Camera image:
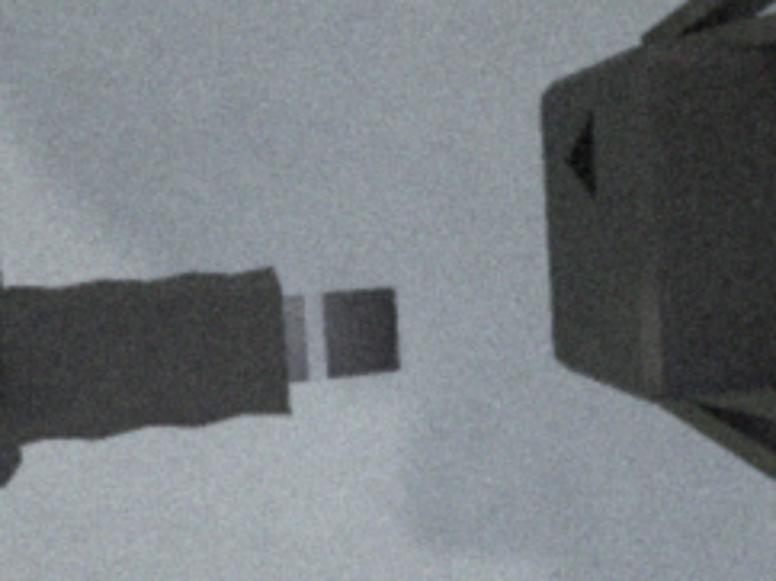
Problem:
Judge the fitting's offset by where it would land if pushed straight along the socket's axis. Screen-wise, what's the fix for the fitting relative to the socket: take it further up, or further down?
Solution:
Take it further up on the screen.
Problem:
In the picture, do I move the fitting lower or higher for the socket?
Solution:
Move it higher in the picture.
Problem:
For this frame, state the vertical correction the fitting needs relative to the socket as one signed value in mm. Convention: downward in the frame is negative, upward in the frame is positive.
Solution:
+13.7 mm
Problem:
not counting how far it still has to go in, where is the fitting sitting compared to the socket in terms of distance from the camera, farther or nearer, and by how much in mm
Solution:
nearer, 2.1 mm
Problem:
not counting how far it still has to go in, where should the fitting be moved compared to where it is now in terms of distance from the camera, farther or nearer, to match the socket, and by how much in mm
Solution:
farther, 2.1 mm
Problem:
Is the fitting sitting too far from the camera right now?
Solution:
No
